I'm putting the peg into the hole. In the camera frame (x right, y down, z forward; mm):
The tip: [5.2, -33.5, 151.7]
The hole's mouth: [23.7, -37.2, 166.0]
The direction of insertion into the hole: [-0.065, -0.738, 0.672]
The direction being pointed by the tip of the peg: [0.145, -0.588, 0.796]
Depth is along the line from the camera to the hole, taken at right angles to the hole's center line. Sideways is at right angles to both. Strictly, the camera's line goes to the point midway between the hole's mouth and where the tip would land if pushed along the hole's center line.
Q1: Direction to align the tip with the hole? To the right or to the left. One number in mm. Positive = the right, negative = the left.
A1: 16.8
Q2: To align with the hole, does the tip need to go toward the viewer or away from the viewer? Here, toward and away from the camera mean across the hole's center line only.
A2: Away
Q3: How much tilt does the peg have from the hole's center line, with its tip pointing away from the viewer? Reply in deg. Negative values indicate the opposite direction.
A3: 14
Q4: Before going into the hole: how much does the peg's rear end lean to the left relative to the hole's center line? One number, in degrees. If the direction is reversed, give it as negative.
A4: 9
